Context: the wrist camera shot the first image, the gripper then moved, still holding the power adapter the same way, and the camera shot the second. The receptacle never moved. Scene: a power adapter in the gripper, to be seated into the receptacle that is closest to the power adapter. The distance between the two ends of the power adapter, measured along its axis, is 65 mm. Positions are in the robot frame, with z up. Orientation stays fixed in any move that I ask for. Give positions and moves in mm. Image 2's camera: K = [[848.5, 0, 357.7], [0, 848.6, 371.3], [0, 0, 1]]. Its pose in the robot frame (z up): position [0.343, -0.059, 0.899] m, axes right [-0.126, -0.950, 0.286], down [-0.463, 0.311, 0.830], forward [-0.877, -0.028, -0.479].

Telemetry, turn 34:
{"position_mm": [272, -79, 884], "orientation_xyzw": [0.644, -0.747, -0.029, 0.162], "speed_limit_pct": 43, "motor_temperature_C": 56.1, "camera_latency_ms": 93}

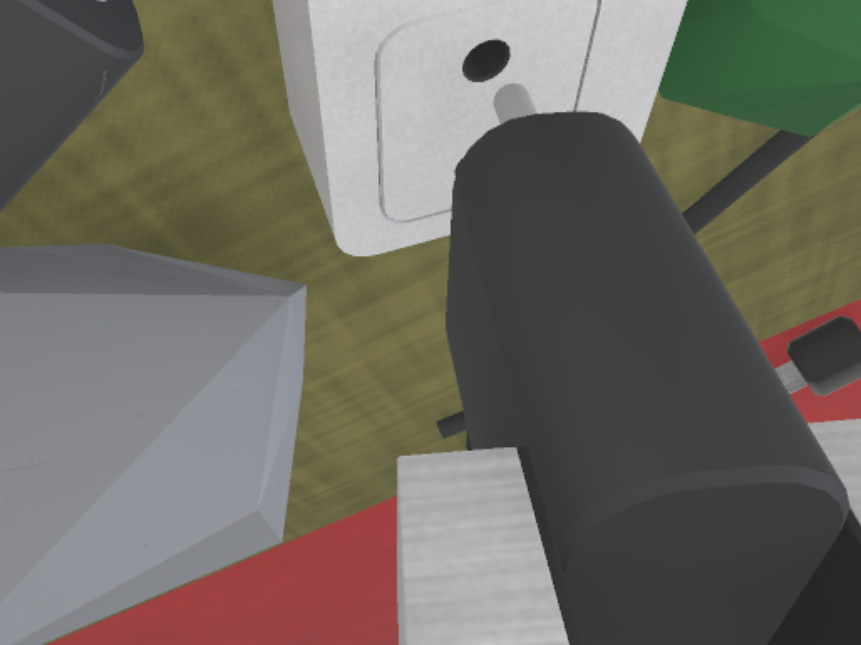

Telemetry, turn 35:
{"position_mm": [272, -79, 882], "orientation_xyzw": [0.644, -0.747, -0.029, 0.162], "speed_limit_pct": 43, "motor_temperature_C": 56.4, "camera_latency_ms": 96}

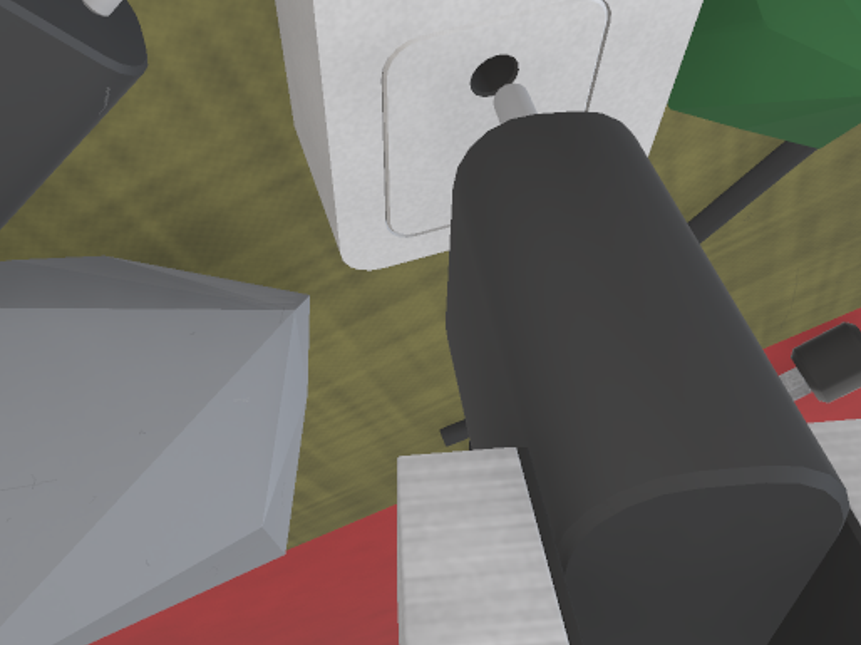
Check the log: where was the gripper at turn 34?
[272, -79, 884]
